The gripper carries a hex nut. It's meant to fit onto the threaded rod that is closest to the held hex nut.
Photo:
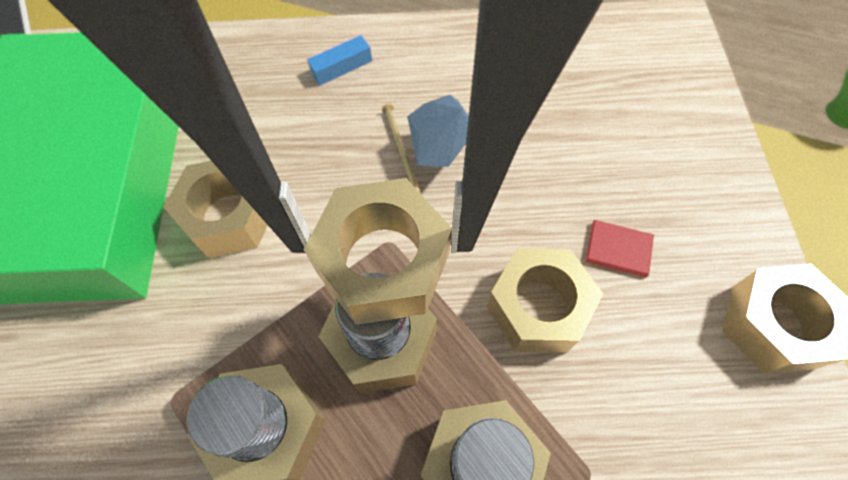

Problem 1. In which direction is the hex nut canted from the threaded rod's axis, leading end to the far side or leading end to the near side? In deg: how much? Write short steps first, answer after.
Leading end at (383, 263)
20 mm back along its center line: (378, 239)
If it were straight, that would be at (378, 237)
The difference has a component of 1.7 px to the near side
At about 3.02 px/mm, that's 1.7 / 3.02 = 0.6 mm
Its rear end leans asin(0.6 / 20) = 2° that way, so its leading end points to the far side
Final answer: Far side, 2°
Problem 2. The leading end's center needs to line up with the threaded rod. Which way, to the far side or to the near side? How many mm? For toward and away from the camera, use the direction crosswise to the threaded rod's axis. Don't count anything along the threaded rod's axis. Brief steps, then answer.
Leading end at (383, 263), threaded rod at (370, 304)
Gap along the axis ≈ 3.4 mm
Pushed straight on, it lands at (384, 267)
Its miss has a component of 32.0 px to the far side
Scale that way ≈ 2.81 px/mm
Offset = 32.0 / 2.81 = 11.4 mm
Final answer: Near side, 11.4 mm
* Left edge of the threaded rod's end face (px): (338, 312)
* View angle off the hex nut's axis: 22°
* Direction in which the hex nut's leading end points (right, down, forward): [0.01, 0.40, 0.92]
